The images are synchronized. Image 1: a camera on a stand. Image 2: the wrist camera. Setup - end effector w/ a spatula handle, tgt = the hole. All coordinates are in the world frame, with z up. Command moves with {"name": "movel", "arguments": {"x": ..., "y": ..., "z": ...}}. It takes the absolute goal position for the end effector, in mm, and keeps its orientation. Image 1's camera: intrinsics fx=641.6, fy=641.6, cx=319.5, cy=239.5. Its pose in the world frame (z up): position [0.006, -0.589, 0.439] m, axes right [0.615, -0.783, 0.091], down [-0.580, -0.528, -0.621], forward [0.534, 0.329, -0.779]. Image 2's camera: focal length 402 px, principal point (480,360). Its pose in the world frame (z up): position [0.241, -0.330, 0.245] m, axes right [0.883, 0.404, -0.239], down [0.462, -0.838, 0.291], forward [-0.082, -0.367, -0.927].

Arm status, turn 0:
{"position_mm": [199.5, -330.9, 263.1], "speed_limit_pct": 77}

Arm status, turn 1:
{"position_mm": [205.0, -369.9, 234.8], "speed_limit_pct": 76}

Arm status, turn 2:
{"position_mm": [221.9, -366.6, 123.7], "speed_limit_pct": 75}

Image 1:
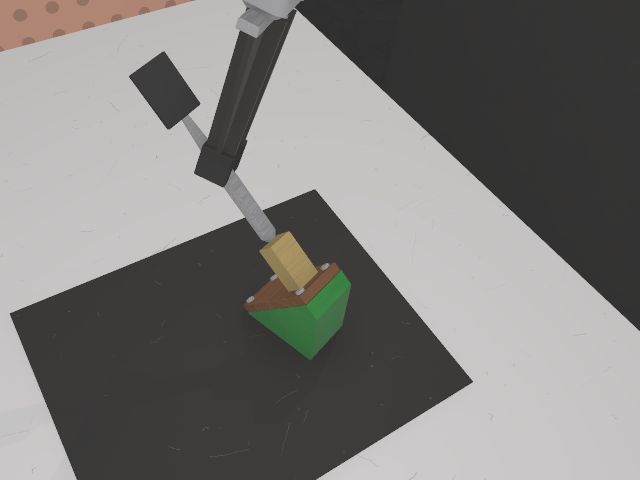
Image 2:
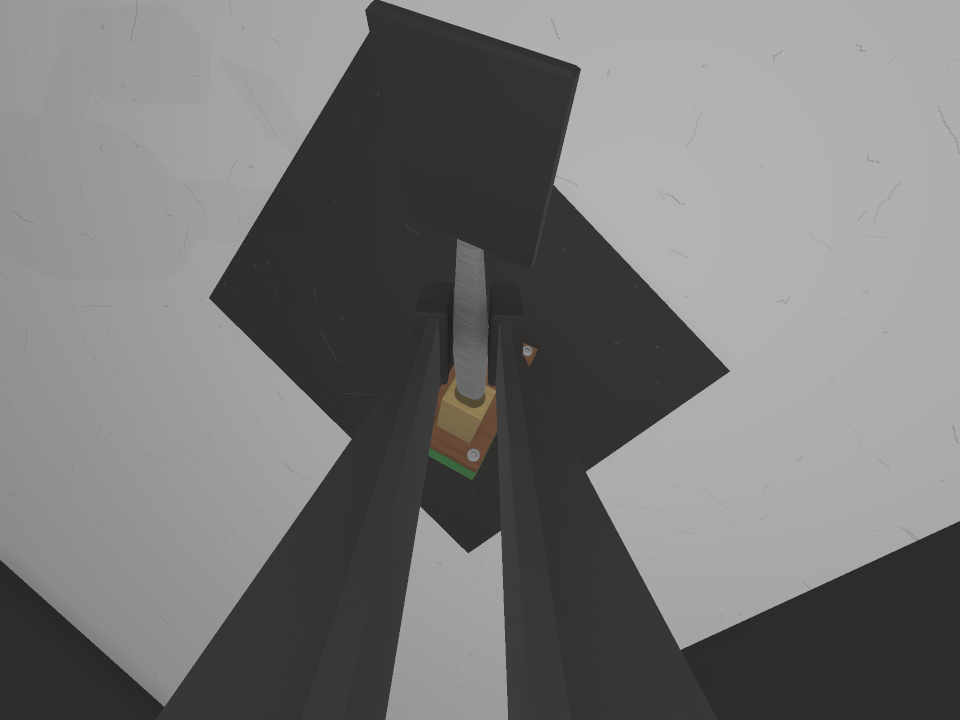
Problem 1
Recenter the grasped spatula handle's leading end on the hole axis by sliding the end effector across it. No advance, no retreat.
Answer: {"name": "movel", "arguments": {"x": 222.3, "y": -367.1, "z": 124.3}}
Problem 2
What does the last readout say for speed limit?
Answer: 75%
